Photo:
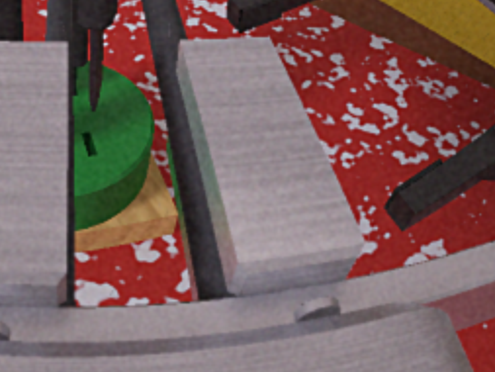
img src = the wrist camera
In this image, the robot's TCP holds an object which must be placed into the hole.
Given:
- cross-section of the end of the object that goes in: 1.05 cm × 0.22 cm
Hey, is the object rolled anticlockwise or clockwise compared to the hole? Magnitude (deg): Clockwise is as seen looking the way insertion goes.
27° clockwise

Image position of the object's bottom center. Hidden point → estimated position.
(95, 106)

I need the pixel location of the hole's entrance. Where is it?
(89, 143)

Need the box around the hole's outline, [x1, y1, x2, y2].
[81, 131, 97, 156]

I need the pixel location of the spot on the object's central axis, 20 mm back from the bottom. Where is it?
(96, 59)

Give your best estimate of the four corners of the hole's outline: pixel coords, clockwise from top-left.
(81, 133), (90, 131), (97, 155), (88, 156)

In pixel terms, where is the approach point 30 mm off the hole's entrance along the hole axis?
(92, 82)

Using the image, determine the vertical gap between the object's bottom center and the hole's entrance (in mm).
18.5

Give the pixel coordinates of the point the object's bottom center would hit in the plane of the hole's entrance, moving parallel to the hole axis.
(92, 142)

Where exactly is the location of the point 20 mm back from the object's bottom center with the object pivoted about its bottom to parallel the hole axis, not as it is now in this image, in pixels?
(97, 61)
